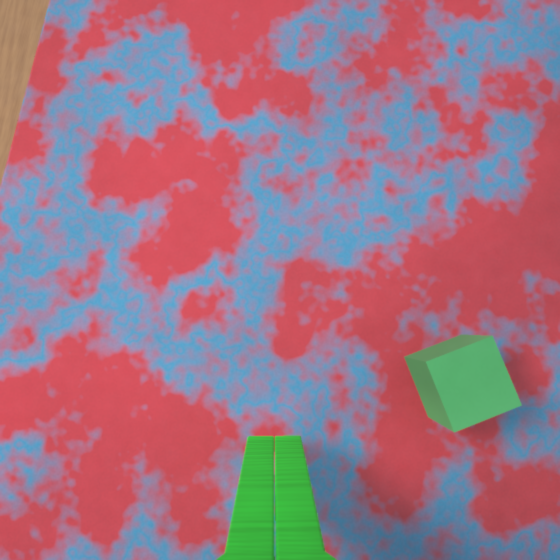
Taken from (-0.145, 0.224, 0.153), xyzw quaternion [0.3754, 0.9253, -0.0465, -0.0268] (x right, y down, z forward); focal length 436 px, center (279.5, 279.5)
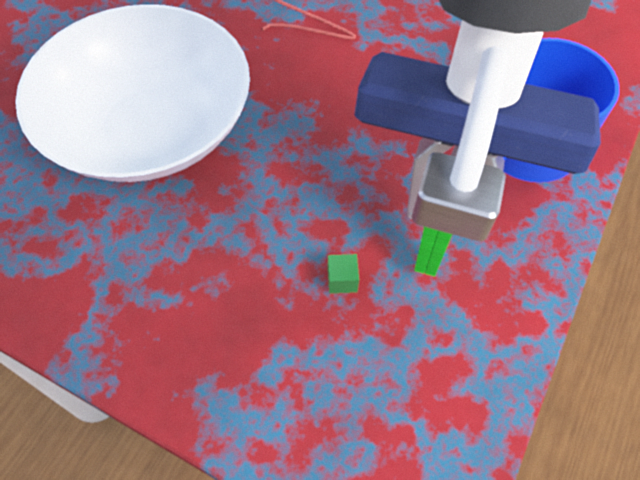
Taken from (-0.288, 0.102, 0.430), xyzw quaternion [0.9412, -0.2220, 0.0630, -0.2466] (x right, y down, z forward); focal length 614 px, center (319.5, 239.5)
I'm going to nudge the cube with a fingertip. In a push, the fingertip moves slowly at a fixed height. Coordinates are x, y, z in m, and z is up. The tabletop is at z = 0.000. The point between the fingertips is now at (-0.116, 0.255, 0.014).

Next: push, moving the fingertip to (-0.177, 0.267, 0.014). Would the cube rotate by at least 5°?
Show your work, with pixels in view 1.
The push goes from (274, 467) to (441, 353).
In view 1, it goes mostly right.
The center of mass is at (458, 379). Projected to the push's height, it's at (462, 380).
The push's line passes above the center of mass.
Pushing right, above the center of mass, turns it clockwise.
Answer: Yes.

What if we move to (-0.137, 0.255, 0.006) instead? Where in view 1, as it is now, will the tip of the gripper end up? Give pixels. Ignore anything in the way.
(321, 411)
